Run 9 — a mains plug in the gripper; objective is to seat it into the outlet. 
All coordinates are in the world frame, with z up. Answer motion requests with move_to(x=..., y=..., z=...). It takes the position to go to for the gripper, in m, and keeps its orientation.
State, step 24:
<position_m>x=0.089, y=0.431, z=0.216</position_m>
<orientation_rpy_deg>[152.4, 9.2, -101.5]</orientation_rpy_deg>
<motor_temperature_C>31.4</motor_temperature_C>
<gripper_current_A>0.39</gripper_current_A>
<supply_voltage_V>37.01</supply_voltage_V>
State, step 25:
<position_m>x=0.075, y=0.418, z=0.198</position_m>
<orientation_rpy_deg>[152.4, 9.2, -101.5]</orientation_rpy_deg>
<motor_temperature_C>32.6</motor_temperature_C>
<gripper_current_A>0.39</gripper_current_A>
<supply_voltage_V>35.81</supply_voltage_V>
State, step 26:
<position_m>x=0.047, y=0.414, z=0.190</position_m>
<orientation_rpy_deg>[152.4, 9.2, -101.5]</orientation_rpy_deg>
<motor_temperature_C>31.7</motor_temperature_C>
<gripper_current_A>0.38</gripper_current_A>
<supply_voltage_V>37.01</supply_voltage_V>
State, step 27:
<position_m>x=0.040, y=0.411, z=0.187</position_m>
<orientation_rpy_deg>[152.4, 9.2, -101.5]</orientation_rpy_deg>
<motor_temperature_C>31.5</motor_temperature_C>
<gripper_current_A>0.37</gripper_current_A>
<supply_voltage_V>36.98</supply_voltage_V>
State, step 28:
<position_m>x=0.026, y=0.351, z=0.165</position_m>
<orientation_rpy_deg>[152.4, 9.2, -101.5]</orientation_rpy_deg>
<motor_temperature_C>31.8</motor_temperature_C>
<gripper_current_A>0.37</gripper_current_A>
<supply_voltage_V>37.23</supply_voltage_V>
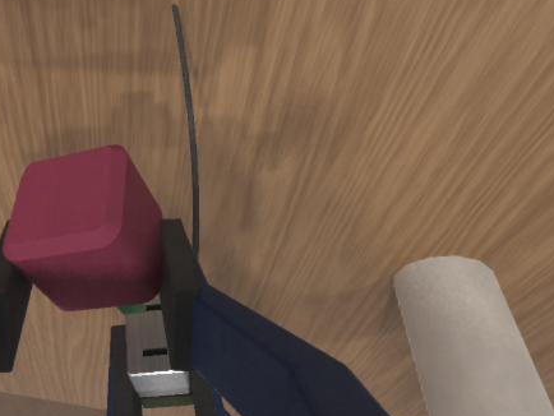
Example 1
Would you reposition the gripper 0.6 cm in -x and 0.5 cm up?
move_to(x=0.020, y=0.351, z=0.170)
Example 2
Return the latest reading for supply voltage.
37.23 V
